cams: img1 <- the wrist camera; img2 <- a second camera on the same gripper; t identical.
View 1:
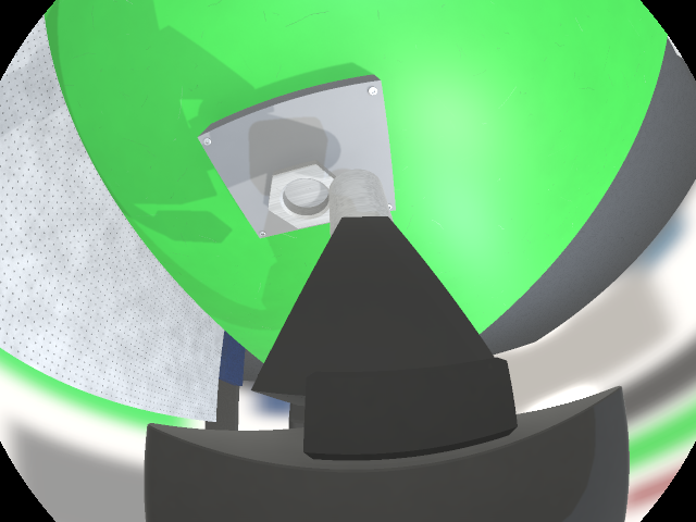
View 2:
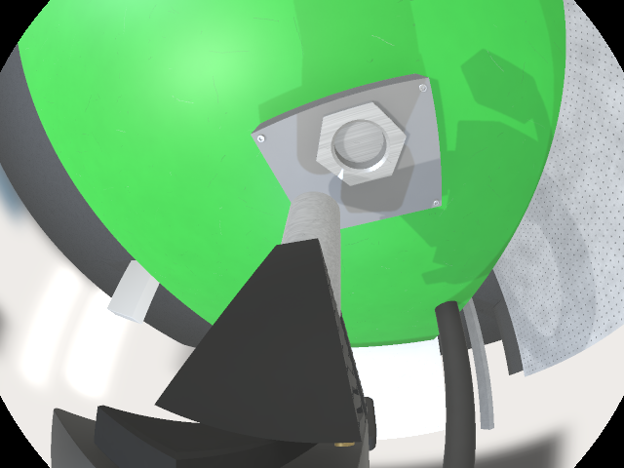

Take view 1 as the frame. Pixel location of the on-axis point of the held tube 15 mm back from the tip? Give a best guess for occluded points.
[359, 210]

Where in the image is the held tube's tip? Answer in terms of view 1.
[355, 191]

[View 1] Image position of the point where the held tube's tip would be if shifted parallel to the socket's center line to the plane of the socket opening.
[351, 166]

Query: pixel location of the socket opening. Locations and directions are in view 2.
[361, 147]

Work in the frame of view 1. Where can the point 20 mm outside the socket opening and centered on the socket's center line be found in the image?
[304, 219]

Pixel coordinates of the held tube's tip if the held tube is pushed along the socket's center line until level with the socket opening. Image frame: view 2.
[317, 186]

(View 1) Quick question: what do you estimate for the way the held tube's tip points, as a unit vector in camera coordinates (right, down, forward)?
[-0.08, -0.80, 0.59]

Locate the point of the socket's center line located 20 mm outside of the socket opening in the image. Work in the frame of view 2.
[365, 162]

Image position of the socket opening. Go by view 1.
[305, 200]

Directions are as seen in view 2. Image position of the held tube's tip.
[314, 212]

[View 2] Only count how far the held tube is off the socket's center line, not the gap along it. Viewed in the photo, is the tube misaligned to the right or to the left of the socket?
Left

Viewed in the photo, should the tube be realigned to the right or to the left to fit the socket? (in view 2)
Right

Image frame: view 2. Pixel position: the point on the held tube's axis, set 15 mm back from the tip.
[312, 230]

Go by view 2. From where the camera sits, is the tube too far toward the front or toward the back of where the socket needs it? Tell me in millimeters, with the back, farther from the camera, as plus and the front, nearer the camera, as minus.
+28 mm

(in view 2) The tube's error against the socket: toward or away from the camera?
Away
